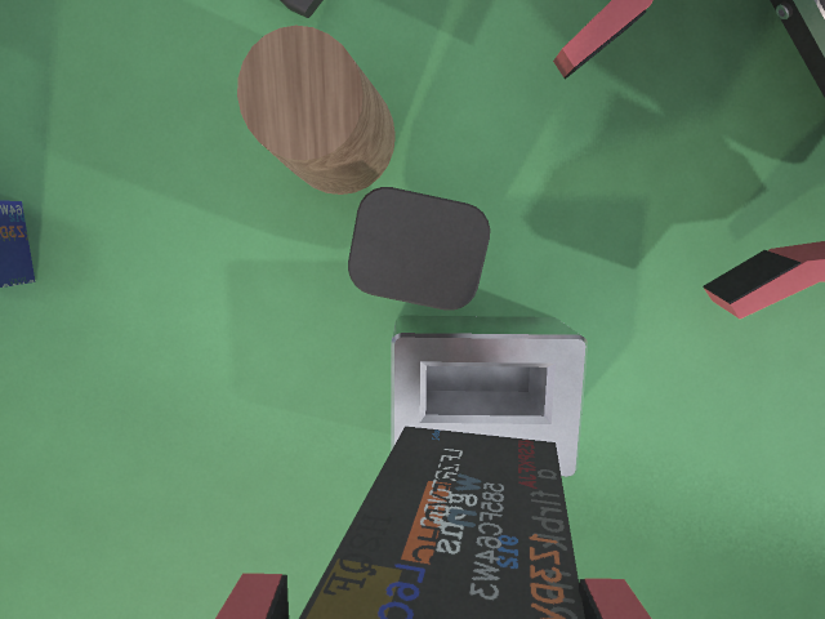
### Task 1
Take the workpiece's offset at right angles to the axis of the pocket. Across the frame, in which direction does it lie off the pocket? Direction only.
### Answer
left
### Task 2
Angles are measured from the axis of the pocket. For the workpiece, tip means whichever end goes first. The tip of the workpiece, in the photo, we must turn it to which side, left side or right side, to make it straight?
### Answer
left
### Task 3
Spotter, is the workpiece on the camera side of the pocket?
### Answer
No
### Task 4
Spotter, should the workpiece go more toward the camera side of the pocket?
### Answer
Yes
